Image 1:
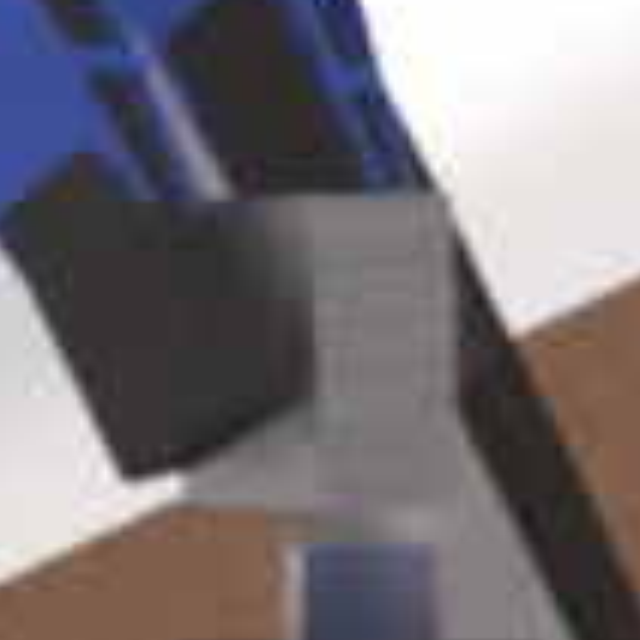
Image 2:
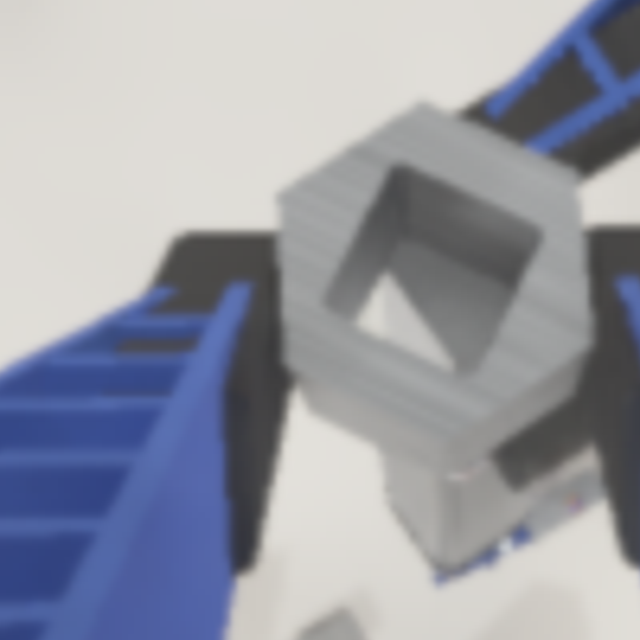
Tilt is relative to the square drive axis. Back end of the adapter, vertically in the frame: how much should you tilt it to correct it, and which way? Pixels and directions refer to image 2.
2°, up
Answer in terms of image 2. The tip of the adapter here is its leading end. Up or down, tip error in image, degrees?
Up 2°
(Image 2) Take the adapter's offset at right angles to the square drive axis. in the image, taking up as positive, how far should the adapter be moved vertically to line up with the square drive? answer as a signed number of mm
+6.4 mm
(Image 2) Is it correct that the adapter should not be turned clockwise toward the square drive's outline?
No
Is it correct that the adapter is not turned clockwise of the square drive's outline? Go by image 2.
Yes
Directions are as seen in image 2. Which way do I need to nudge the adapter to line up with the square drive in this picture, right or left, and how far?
Right, 3.1 mm
